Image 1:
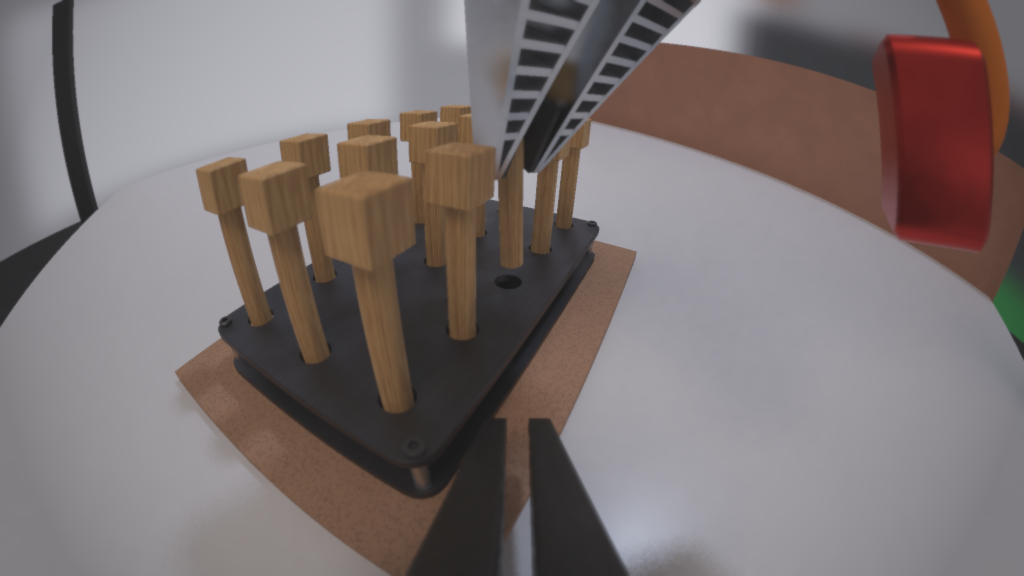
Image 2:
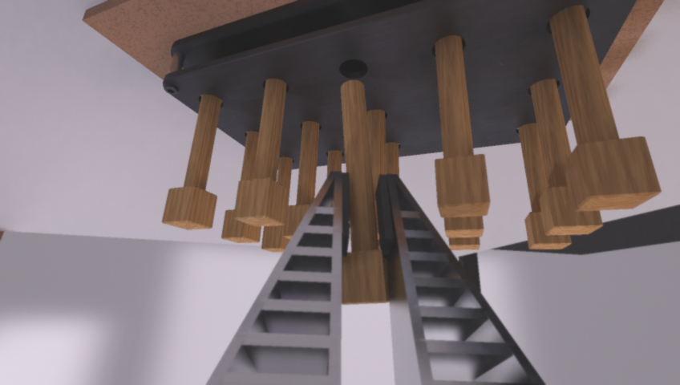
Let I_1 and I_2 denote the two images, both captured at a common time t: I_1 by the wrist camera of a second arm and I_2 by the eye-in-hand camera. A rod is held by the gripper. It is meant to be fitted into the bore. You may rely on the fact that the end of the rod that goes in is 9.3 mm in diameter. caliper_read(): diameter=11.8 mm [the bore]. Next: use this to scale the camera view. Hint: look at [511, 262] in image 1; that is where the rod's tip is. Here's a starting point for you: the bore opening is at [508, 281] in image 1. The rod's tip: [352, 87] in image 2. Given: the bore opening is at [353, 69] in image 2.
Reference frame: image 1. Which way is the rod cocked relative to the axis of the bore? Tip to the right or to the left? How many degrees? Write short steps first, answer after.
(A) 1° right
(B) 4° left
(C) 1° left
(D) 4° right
Tip at [511, 262]
30 mm back along its center line: [510, 193]
If it were straight, that would be at [516, 192]
The difference has a component of 5.2 px to the left
At about 2.69 px/mm, that's 5.2 / 2.69 = 1.9 mm
Its rear end leans asin(1.9 / 30) = 4° that way, so its tip points to the right
Answer: D

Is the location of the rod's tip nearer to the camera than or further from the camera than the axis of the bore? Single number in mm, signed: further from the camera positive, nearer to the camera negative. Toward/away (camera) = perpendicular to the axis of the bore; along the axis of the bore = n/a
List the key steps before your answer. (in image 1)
Image 1: tip at [511, 262], bore at [508, 281]
Image 2: tip at [352, 87], bore at [353, 69]
Let g be the gap along the axis, d the offset away from image 1's camera, and s the offset to the right in image 1
s ≈ 0.9 mm
In image 1 it looks 8.0 mm out along the axis: 0.85 g + 0.52 d = 8.0
In image 2 it looks -0.3 mm across the axis (right is positive): -0.73 d - 0.68 s = -0.3
Solving: g = 9.7 mm, d = -0.4 mm
Answer: -0.4

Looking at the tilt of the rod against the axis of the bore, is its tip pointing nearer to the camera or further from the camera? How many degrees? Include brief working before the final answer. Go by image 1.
If it were straight, the rod would be seen about 62° from end-on
It's seen about 58° from end-on
Its rear end leans 62 - 58 = 4° nearer to the camera, so its tip points further from the camera
Answer: further, 4°

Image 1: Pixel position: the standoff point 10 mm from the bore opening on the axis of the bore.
[509, 260]

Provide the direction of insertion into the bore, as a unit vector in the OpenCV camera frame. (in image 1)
[-0.05, 0.84, 0.53]

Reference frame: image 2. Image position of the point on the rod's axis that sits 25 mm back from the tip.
[356, 144]

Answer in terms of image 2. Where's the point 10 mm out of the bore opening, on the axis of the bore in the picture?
[352, 90]

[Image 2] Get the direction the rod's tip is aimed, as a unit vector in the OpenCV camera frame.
[-0.05, -0.95, 0.32]

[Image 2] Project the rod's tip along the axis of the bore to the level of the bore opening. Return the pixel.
[352, 67]

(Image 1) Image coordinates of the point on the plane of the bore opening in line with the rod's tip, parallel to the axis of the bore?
[510, 282]
